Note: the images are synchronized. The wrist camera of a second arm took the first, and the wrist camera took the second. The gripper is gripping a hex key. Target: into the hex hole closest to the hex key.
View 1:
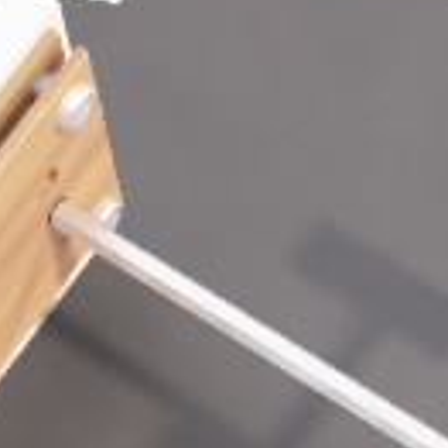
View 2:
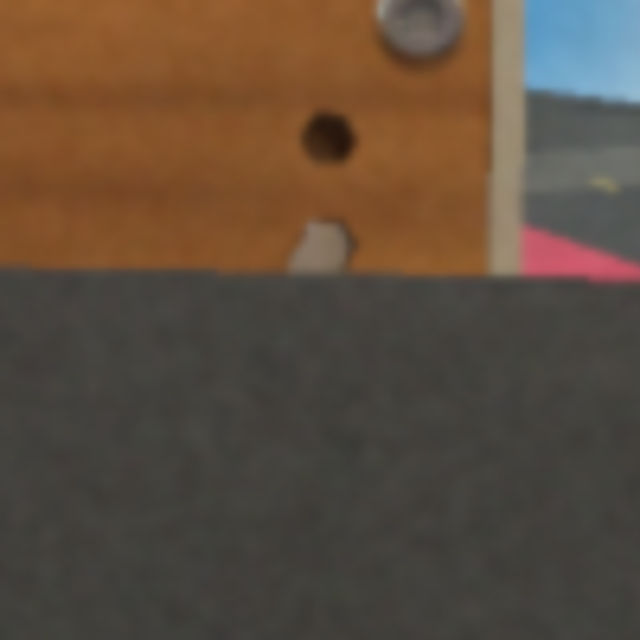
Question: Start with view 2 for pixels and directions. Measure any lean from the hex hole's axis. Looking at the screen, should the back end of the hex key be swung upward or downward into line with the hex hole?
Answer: downward
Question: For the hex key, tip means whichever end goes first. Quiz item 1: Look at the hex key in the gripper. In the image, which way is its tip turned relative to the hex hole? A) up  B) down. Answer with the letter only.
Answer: B
